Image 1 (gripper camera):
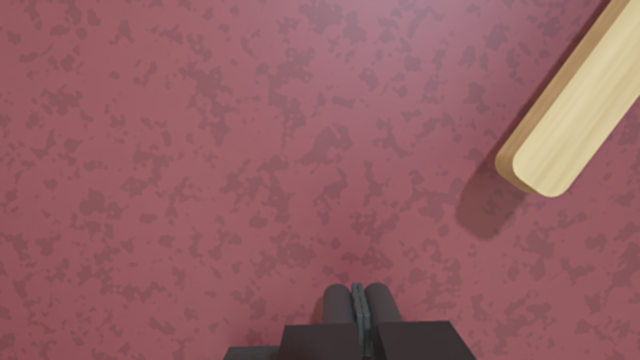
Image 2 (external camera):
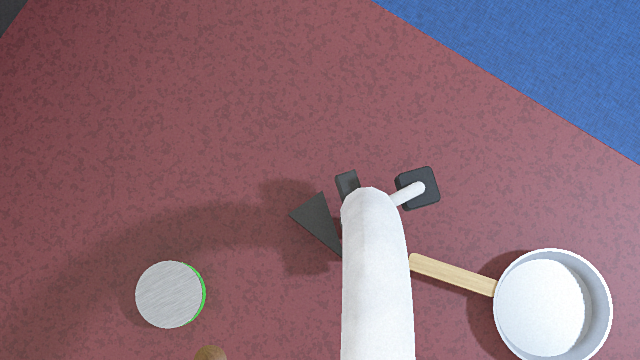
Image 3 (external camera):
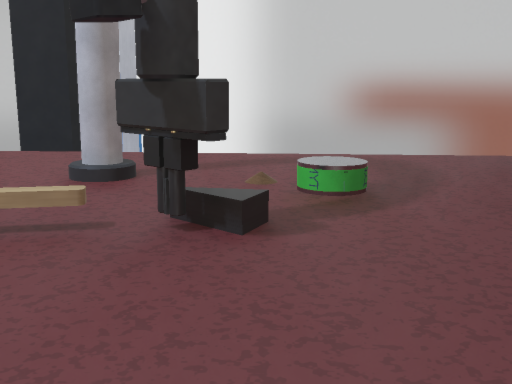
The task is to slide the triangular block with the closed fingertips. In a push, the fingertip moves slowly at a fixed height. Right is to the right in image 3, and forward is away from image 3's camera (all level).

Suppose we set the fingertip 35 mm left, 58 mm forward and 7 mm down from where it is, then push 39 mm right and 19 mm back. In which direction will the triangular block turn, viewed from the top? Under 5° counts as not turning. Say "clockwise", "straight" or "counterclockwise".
straight
